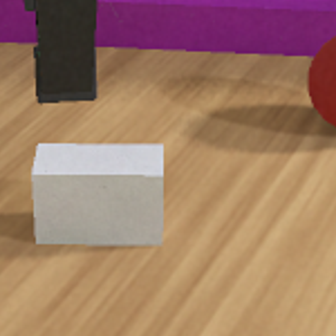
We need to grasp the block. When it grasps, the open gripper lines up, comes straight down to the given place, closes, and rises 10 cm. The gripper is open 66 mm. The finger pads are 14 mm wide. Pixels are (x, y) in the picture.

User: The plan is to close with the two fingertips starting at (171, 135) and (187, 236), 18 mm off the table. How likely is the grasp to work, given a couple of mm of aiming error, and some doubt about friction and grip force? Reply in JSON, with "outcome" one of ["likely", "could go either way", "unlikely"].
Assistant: {"outcome": "could go either way"}
